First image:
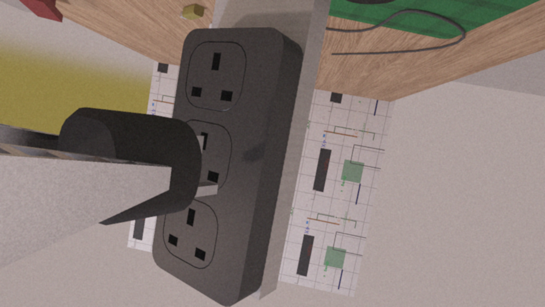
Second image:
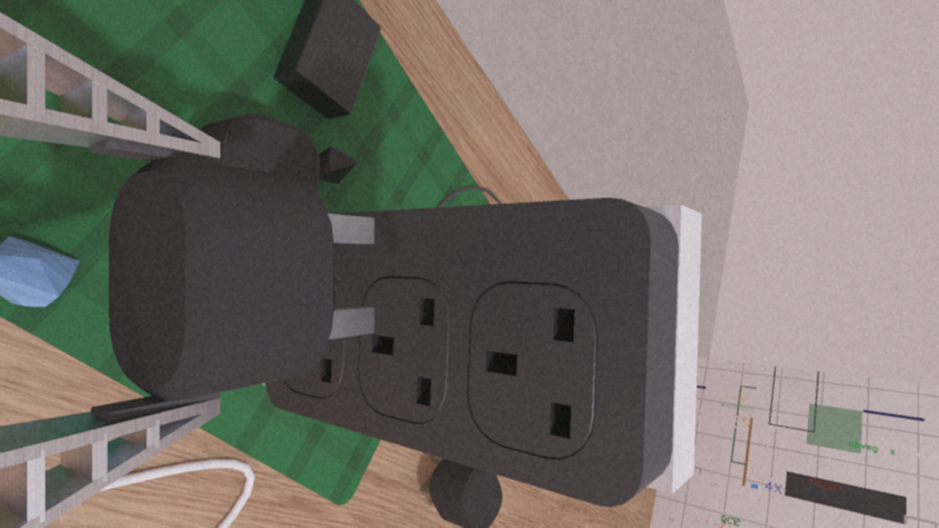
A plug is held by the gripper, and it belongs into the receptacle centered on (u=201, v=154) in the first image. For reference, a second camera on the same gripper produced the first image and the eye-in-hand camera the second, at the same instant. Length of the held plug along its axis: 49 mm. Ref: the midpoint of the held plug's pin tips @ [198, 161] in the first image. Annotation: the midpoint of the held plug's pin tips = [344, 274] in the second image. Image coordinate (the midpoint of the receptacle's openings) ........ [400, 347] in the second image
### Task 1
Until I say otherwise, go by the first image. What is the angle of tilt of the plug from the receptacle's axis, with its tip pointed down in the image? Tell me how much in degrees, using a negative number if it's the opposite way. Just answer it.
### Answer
-1
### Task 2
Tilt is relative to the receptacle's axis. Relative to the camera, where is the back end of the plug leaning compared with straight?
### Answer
Away from the camera
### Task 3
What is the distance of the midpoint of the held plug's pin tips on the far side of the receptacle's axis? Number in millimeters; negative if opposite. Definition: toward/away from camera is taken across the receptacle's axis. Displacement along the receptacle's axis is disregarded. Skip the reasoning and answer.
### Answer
-20.2
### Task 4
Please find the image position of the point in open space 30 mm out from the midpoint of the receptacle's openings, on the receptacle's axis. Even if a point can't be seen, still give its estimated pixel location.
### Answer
[153, 153]
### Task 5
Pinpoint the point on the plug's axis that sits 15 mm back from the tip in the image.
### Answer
[170, 161]
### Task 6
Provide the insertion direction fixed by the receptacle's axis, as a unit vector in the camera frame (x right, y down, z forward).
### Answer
[0.54, 0.03, 0.84]
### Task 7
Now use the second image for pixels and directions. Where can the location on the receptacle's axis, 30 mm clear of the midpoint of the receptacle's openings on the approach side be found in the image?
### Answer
[314, 357]
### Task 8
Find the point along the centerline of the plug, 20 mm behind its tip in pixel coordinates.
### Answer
[277, 276]
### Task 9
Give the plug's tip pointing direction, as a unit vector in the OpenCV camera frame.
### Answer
[0.58, 0.00, 0.82]
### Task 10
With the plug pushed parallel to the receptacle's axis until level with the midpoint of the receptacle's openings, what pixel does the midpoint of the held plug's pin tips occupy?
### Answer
[402, 277]
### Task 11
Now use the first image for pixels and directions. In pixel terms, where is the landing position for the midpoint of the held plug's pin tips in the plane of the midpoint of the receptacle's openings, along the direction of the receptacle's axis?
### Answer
[229, 161]
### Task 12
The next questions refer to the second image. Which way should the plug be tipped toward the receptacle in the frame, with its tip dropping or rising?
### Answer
dropping
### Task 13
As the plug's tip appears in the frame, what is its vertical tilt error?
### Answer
Tip tilted up
